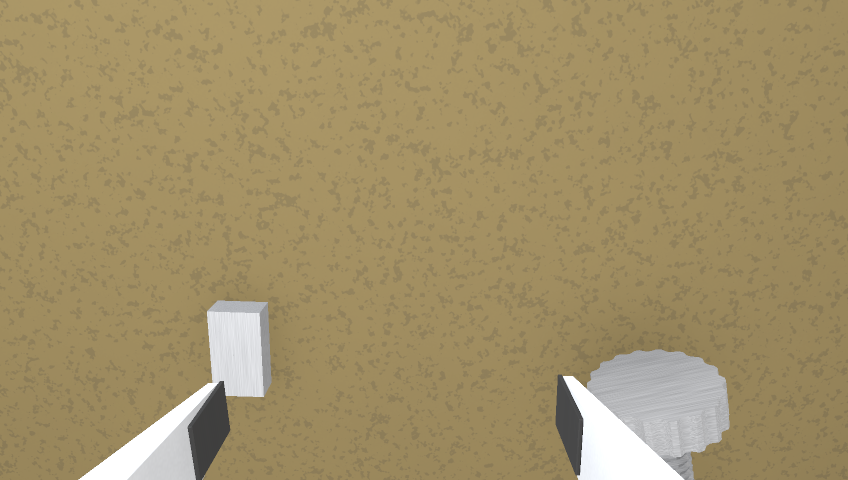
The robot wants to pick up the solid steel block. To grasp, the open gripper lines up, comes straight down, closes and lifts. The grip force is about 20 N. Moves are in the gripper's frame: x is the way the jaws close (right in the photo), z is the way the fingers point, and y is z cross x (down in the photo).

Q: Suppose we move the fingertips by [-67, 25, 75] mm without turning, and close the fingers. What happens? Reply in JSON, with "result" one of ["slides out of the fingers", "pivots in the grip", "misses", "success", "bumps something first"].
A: {"result": "success"}

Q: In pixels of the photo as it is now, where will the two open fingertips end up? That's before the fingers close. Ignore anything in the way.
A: [134, 357] and [342, 353]
